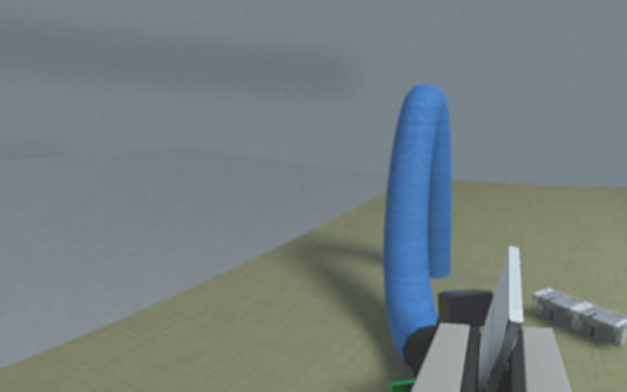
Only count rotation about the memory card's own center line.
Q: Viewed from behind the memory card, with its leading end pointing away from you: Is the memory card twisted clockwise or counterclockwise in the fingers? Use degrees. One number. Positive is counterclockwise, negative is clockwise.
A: -13
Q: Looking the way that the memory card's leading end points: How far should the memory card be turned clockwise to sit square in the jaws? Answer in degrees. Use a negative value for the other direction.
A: -13
